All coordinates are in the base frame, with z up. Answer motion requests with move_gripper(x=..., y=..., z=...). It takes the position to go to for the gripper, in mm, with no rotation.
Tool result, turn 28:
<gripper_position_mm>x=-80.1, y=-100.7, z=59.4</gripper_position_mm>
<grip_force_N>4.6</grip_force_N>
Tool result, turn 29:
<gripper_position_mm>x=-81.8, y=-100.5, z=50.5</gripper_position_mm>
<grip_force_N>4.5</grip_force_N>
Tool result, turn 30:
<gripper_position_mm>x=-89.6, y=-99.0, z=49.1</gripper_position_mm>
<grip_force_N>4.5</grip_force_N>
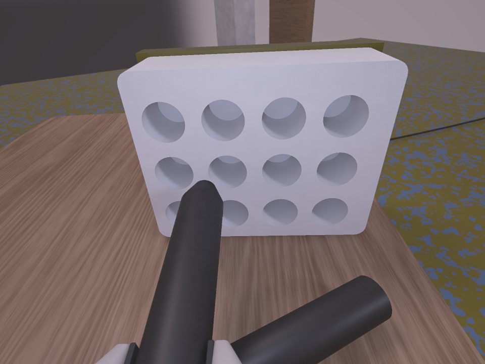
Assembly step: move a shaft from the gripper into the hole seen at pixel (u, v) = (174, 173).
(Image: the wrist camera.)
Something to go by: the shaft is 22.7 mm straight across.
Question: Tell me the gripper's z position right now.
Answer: 49.1
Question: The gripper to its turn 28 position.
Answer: move_gripper(x=-80.1, y=-100.7, z=59.4)
